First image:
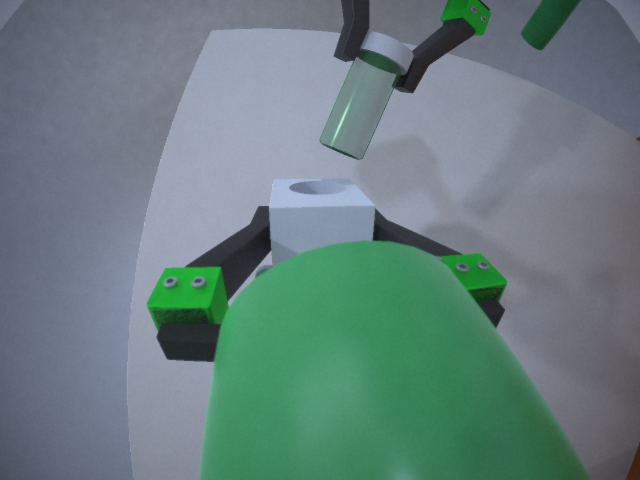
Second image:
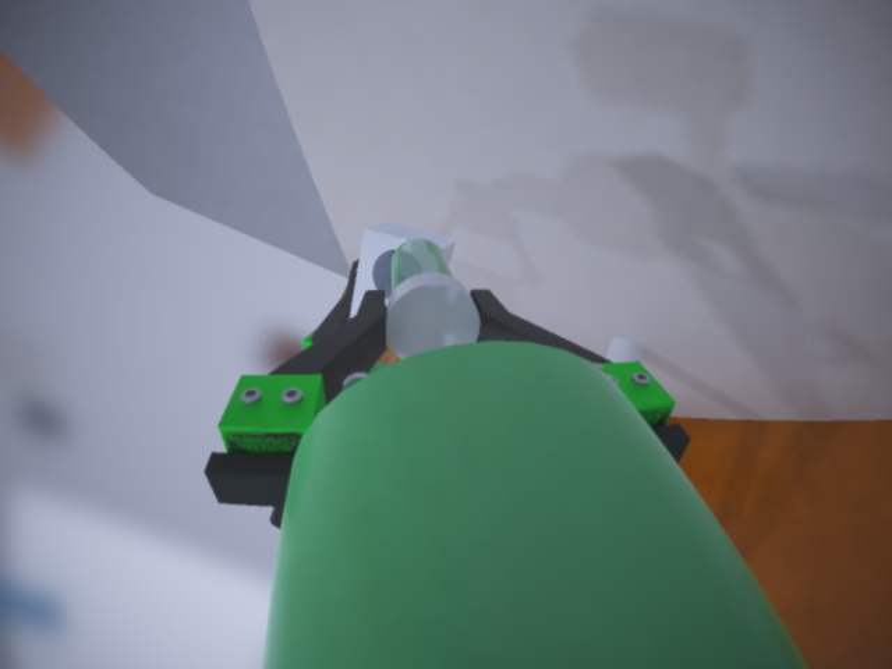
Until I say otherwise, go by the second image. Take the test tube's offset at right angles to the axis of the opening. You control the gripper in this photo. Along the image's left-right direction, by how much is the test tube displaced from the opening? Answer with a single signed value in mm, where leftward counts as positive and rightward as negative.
-14.4 mm
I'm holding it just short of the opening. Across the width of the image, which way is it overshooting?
To the right.
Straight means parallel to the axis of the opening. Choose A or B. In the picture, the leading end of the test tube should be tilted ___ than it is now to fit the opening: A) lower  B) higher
A
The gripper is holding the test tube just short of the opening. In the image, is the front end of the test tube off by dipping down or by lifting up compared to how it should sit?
up
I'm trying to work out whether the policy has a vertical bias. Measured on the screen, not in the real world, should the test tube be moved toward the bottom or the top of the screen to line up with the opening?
Bottom
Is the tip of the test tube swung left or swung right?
It's swung left.
